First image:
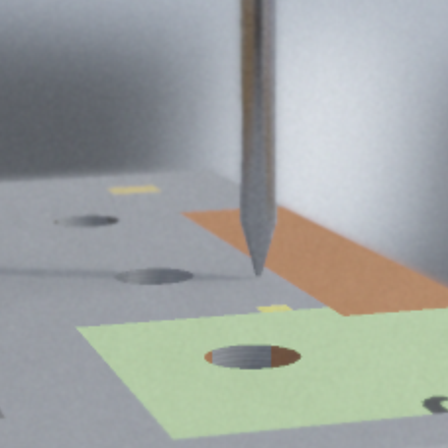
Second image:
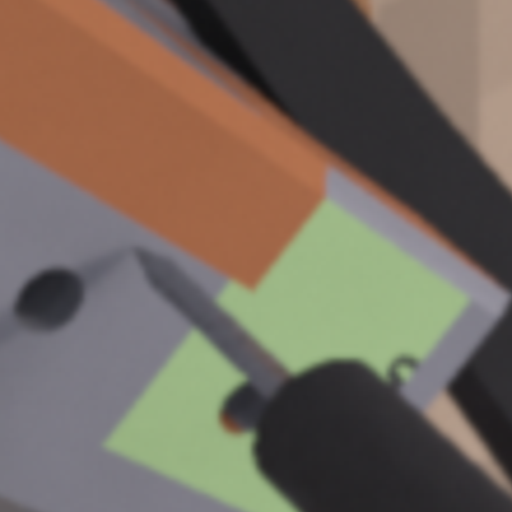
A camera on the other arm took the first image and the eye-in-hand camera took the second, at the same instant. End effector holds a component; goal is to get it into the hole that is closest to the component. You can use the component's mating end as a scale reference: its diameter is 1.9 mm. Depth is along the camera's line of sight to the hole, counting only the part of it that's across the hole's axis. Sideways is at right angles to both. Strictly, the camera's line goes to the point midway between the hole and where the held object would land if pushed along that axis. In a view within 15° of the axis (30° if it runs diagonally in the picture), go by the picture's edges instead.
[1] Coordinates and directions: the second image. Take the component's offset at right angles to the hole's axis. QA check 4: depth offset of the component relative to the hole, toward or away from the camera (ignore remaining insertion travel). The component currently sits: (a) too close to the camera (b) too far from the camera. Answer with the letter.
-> b
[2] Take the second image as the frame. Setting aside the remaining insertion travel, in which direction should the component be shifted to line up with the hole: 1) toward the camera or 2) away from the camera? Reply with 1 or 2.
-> 1
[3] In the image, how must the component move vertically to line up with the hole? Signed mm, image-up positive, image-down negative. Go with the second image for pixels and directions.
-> -5 mm
